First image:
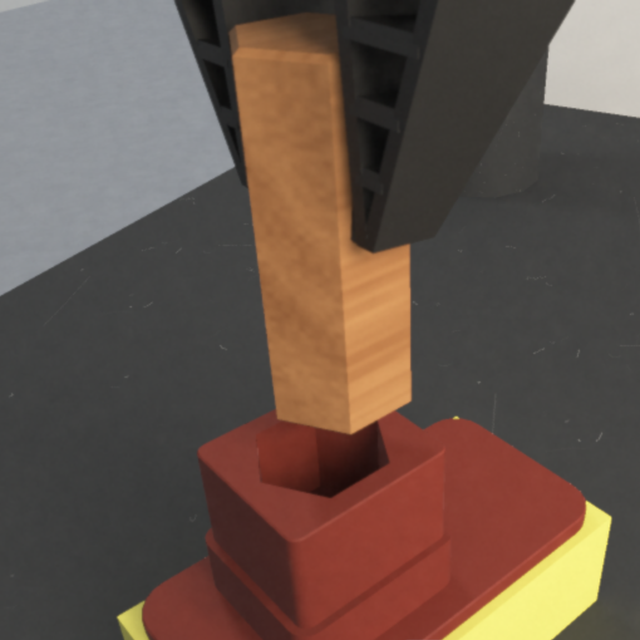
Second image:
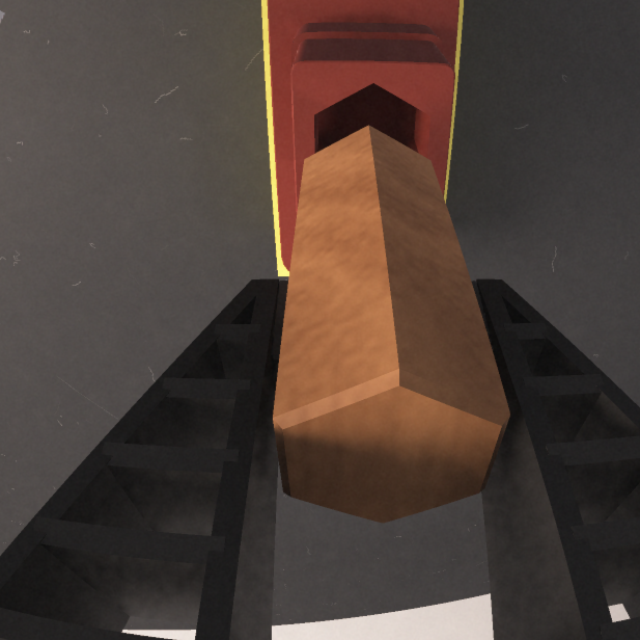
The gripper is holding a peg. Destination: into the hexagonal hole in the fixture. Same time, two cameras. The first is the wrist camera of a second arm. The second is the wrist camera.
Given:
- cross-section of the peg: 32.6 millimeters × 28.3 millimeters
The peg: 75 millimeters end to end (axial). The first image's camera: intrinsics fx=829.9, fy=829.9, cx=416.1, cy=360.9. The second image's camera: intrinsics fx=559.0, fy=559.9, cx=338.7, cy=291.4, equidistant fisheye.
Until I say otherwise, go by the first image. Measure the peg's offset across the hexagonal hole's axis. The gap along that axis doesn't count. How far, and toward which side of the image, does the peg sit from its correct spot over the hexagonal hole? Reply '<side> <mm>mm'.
right 5.1mm
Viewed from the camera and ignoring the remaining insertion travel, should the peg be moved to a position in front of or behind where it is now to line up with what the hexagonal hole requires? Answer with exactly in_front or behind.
in_front
